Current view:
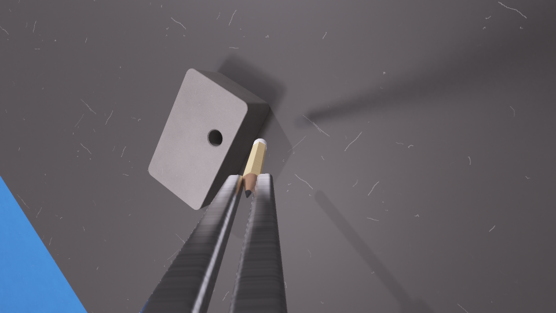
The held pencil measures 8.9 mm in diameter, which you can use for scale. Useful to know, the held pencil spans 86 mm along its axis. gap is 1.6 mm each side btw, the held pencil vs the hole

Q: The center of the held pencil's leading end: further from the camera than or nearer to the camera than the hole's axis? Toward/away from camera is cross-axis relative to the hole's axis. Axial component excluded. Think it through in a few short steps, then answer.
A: Leading end at (260, 144), hole at (214, 138)
Gap along the axis ≈ 9.7 mm
Pushed straight in, it lands at (266, 143)
Its miss has a component of 49.7 px nearer to the camera
Scale that way ≈ 1.24 px/mm
Offset = 49.7 / 1.24 = 40.1 mm
Answer: Nearer

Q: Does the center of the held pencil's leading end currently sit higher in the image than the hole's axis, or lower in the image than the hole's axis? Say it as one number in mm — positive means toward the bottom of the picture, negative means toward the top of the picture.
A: 10.3

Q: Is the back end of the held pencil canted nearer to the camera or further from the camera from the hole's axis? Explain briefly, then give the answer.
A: Leading end at (260, 144)
50 mm back along its center line: (254, 169)
If it were straight, that would be at (216, 155)
The difference has a component of 29.3 px nearer to the camera
At about 1.68 px/mm, that's 29.3 / 1.68 = 17.4 mm
Its back end leans asin(17.4 / 50) = 20° that way, so its leading end points further from the camera
Answer: Nearer

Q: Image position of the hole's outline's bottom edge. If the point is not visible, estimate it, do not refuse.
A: (216, 146)

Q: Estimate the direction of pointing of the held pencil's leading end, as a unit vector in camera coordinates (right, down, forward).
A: [-0.01, -0.28, 0.96]

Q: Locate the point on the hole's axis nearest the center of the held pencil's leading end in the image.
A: (207, 139)

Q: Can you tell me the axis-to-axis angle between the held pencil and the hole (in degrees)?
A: 24°
